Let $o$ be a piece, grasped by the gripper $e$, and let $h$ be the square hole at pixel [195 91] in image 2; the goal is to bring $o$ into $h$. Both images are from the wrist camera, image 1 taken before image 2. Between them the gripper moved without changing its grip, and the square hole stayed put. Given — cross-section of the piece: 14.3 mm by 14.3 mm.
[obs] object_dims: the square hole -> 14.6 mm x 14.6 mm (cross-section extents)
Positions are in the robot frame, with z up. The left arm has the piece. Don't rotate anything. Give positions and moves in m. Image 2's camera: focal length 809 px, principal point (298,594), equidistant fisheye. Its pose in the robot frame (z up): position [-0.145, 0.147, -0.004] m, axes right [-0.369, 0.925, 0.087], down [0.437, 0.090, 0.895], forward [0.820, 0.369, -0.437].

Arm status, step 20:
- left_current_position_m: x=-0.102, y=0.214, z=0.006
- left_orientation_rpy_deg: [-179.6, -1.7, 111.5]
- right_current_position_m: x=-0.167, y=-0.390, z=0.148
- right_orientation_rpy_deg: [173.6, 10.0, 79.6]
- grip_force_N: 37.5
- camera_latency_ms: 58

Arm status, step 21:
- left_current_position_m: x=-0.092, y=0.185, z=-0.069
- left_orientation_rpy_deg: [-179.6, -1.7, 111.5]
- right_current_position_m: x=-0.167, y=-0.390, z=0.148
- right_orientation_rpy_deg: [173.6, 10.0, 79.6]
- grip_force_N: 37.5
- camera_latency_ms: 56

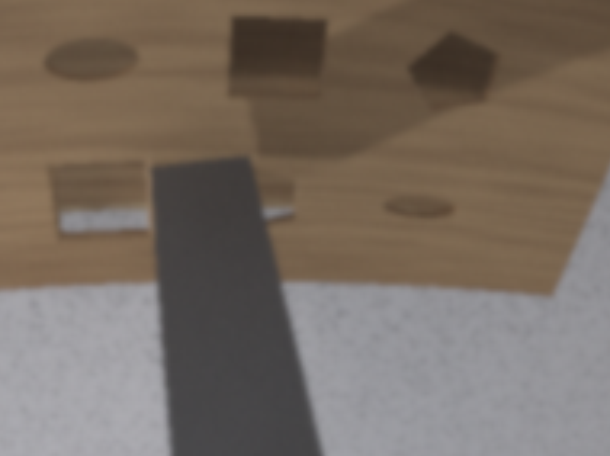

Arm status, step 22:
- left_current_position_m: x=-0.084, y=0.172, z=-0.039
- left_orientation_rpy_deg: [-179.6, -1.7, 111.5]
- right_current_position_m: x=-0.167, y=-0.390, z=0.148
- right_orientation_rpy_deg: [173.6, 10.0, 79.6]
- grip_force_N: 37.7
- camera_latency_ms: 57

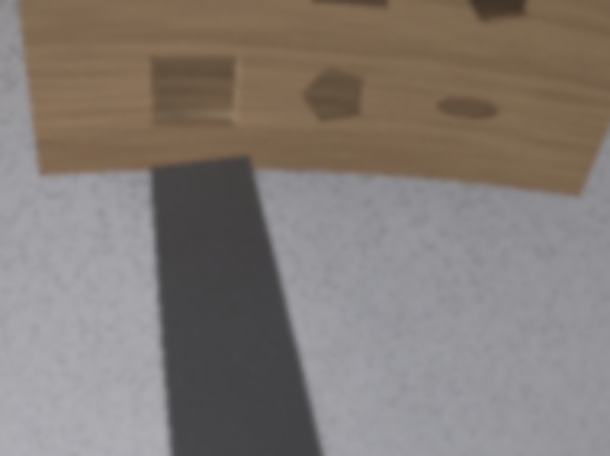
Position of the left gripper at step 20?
x=-0.102, y=0.214, z=0.006
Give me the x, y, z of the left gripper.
x=-0.084, y=0.172, z=-0.039
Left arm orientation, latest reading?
[-179.6, -1.7, 111.5]
